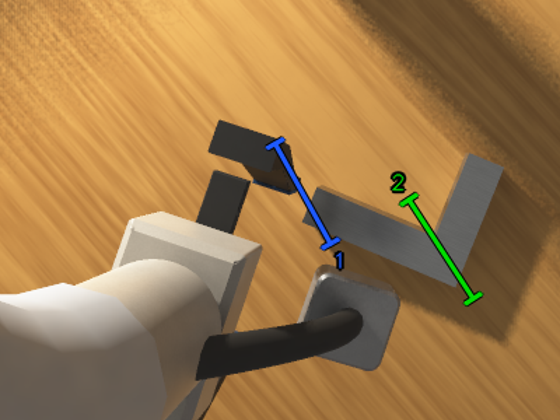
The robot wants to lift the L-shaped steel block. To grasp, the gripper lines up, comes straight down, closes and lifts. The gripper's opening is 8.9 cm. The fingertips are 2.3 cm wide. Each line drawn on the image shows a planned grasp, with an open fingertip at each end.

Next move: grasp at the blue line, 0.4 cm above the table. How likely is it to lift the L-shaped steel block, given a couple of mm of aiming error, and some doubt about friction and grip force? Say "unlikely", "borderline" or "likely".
unlikely
